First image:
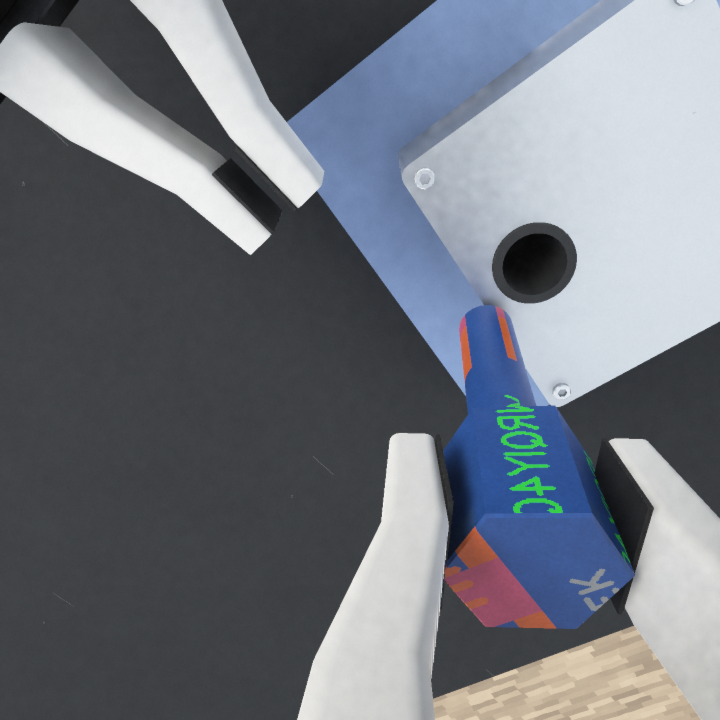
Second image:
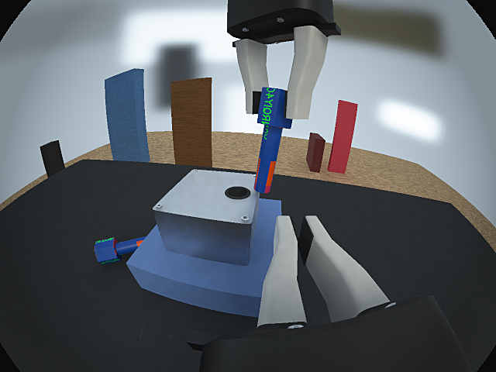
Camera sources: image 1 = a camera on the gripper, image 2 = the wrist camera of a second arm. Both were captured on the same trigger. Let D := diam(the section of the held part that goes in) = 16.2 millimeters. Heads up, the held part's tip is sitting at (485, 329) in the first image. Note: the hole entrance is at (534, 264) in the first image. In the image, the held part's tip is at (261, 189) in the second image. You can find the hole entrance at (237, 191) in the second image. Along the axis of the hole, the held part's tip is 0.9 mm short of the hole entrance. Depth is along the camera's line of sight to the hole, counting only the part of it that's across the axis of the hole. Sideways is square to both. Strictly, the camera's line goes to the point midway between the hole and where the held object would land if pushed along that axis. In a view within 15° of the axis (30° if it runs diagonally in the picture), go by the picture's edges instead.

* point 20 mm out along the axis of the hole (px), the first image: (553, 286)
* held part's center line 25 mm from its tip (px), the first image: (493, 370)
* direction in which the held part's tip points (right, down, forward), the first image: [0.10, -0.50, 0.86]
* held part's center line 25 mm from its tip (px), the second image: (266, 164)
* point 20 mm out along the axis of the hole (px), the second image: (238, 172)
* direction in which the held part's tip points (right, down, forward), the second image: [-0.14, 0.87, 0.47]
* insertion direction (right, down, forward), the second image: [-0.04, 0.88, 0.48]
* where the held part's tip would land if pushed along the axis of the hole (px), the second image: (261, 189)
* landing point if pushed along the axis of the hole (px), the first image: (485, 327)
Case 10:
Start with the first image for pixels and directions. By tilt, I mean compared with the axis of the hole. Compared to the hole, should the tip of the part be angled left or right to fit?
Left.
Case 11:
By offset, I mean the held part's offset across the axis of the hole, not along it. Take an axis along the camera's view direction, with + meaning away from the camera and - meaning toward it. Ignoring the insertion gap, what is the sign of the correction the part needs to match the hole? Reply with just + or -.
-
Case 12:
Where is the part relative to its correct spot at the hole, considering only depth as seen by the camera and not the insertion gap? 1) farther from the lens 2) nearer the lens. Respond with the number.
1
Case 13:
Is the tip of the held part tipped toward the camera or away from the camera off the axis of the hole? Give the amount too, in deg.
1° toward
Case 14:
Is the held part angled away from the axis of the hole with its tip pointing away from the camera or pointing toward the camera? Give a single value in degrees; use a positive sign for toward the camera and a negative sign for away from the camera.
1
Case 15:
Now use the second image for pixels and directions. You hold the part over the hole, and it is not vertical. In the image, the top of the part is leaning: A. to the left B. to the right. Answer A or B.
B
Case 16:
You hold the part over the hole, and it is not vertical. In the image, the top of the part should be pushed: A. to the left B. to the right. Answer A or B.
A
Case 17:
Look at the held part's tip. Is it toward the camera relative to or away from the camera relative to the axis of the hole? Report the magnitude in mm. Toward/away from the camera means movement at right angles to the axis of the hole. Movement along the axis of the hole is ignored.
6.7 mm away
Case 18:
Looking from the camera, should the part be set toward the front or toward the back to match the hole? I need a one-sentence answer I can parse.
It should be set toward the front.
